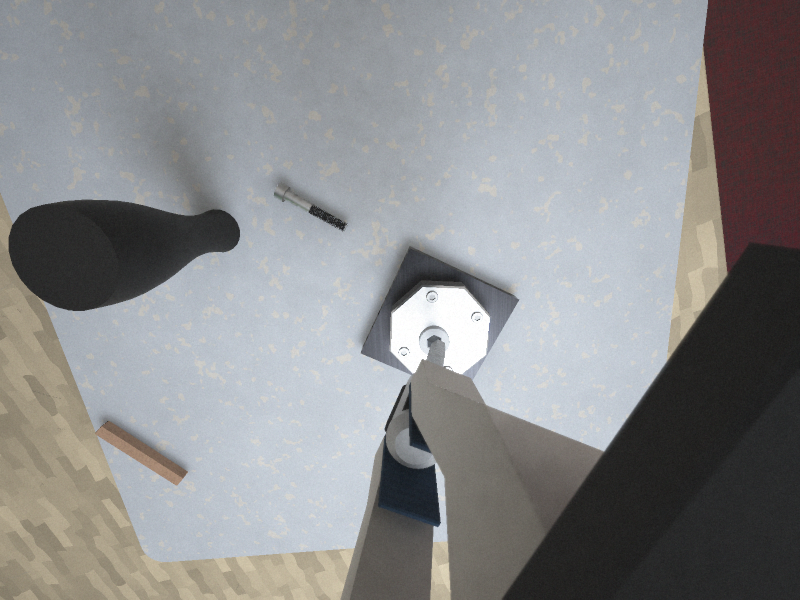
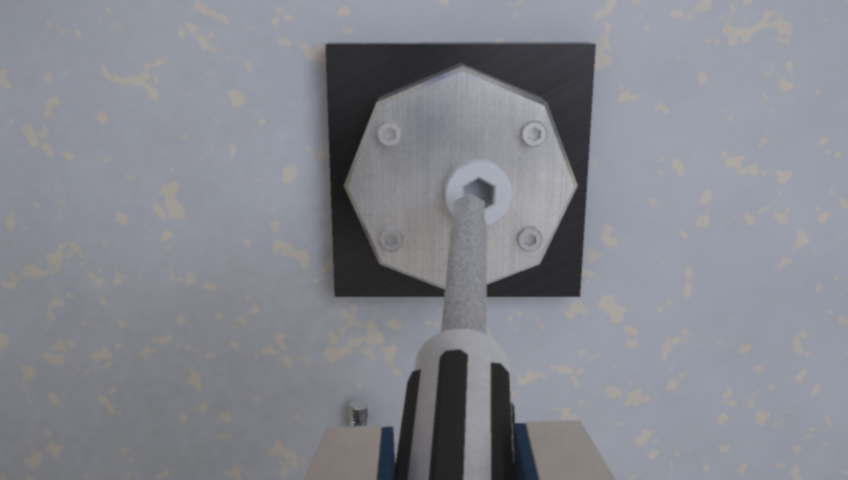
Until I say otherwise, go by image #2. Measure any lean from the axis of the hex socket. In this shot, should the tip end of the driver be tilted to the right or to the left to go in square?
It should be tilted to the left.

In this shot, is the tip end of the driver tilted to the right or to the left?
It's tilted to the right.

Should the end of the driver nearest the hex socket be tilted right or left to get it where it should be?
left

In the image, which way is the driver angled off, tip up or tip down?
Tip up

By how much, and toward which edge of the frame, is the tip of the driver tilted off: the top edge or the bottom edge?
11° toward the top edge

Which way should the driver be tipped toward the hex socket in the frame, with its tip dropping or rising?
dropping

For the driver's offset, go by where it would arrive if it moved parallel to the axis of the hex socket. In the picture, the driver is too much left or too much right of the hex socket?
Too much left
